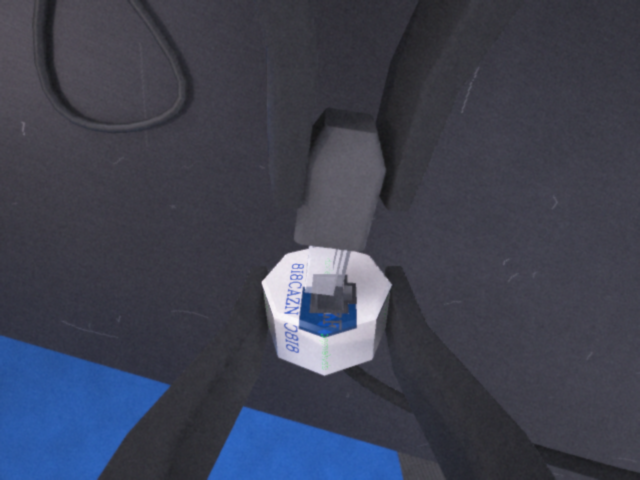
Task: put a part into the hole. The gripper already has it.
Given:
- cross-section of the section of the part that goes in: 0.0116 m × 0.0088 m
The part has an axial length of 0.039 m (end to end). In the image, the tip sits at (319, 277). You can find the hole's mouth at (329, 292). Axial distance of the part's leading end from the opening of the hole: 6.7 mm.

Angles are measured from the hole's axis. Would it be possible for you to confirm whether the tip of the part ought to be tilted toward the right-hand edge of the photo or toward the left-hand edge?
It ought to be tilted toward the right-hand edge.
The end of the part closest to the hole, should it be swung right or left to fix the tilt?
It should be swung right.
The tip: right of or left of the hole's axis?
left
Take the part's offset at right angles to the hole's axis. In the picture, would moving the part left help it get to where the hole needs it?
No
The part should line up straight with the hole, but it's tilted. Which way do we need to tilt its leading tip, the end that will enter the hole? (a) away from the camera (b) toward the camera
b
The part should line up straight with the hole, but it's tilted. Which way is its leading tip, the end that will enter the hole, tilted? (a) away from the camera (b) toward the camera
a
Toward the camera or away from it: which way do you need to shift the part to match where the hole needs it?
Away
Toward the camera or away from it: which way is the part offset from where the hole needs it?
Toward
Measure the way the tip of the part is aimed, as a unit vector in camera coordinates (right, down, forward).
[-0.15, 0.80, 0.58]
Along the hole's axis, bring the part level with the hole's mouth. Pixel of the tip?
(319, 297)
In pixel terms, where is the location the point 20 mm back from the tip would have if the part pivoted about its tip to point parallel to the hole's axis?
(318, 205)
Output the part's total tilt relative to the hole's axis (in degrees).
9
